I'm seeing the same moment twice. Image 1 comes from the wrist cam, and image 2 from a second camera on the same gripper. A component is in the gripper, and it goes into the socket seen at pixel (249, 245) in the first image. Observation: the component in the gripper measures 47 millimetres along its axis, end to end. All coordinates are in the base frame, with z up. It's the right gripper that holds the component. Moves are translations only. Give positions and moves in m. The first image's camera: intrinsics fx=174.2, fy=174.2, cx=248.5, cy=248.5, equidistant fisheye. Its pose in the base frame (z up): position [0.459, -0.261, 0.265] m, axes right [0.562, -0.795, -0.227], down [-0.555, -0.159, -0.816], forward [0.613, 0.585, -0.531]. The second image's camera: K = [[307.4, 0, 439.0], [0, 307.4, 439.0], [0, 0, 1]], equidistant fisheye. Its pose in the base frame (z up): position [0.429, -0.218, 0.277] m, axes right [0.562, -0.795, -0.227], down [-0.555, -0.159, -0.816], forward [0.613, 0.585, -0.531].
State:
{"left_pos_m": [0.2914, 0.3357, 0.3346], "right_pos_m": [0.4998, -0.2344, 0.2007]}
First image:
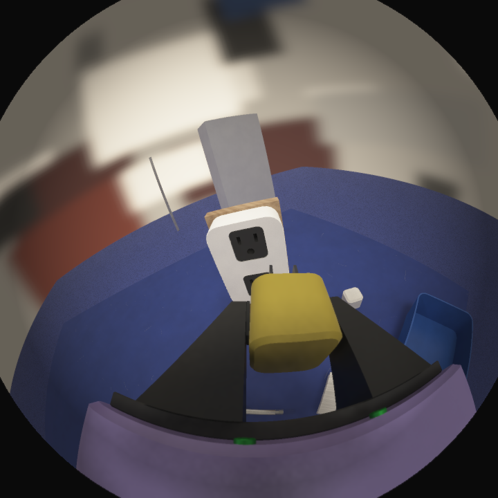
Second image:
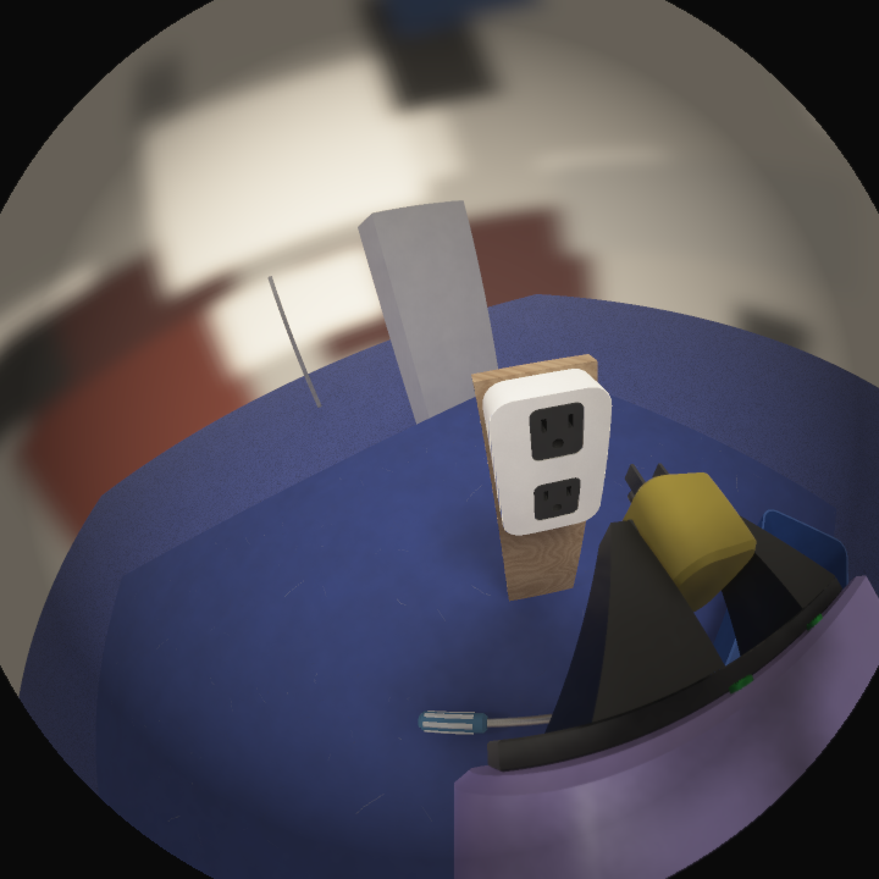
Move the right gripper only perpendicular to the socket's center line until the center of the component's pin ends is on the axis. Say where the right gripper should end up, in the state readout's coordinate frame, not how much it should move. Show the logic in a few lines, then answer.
Now at [0.4998, -0.2344, 0.2007]
Move by [-0.0108, 0.0154, -0.0016]
x: 0.4998 - 0.0108 = 0.4890
y: -0.2344 + 0.0154 = -0.2190
z: 0.2007 - 0.0016 = 0.1991
=> [0.4890, -0.2190, 0.1991]
